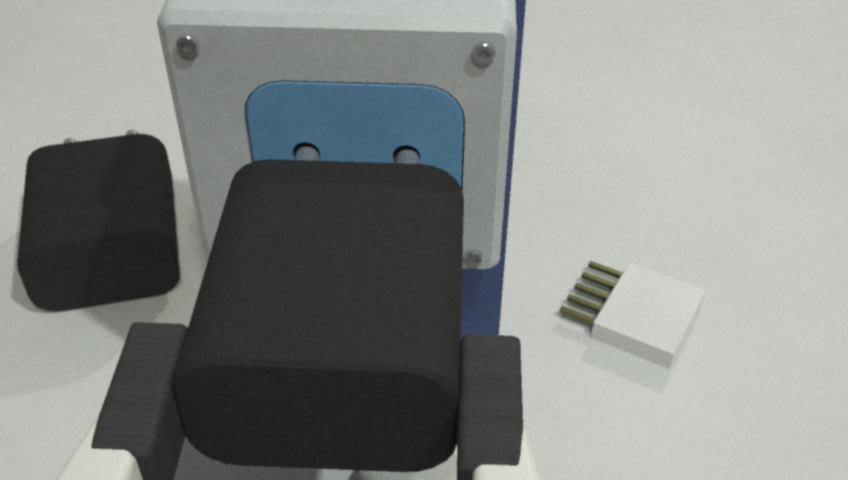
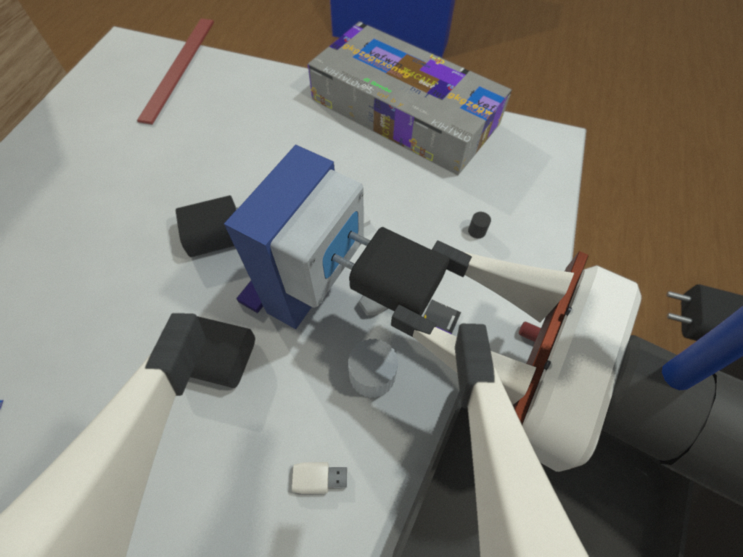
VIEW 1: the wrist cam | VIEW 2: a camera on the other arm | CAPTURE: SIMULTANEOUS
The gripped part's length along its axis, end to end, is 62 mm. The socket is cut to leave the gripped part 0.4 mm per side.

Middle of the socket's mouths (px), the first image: [356, 154]
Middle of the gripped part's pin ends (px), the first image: [357, 155]
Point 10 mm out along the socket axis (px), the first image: [351, 188]
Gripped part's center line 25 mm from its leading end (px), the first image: [343, 246]
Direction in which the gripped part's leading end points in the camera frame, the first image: [0.05, -0.68, 0.73]
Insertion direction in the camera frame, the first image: [0.05, -0.68, 0.73]
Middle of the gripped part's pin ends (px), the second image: [342, 245]
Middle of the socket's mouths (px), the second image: [341, 245]
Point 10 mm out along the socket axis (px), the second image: [355, 252]
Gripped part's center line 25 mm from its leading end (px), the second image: [377, 263]
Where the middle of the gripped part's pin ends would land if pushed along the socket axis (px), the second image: [341, 245]
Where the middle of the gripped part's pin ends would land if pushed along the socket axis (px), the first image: [357, 155]
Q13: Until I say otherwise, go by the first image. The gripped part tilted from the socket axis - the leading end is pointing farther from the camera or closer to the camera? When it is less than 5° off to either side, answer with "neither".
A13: neither
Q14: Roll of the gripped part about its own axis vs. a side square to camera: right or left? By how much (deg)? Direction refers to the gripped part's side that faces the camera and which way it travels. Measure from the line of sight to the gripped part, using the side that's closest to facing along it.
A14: 9° left
